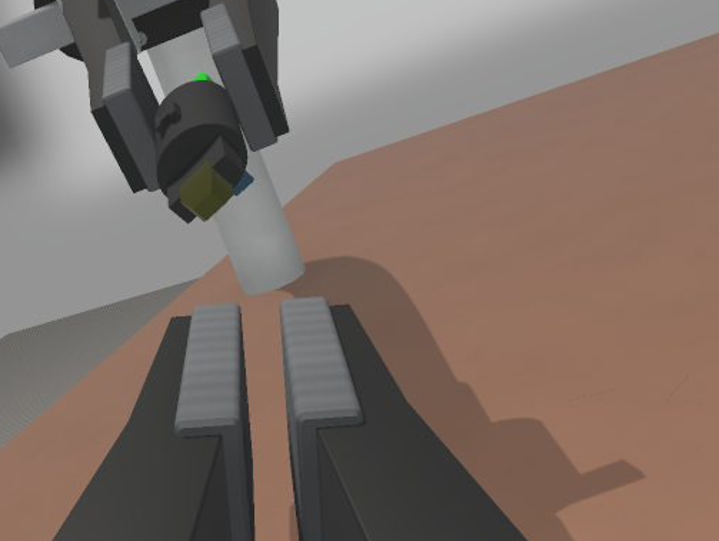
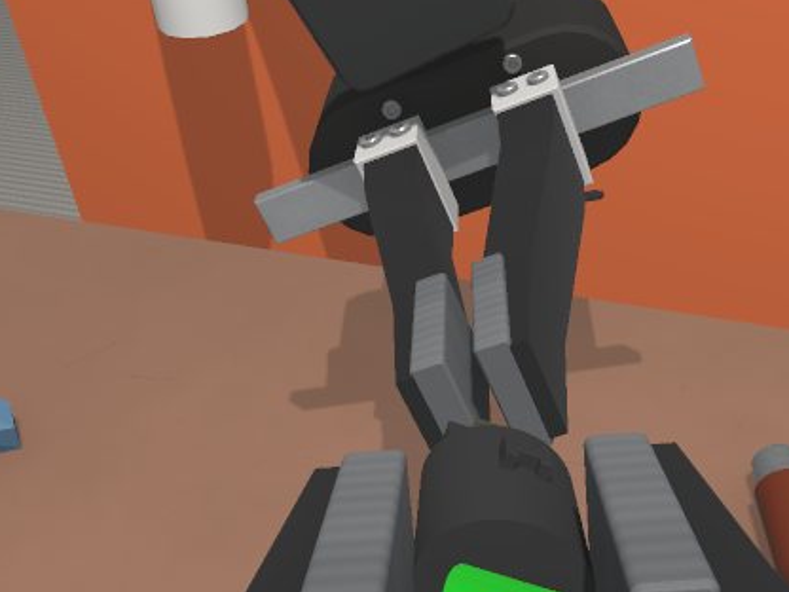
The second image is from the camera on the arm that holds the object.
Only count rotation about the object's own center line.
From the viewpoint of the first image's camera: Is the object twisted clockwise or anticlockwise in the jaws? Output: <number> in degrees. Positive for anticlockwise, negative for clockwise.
23
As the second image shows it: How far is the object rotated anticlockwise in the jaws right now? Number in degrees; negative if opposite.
-23
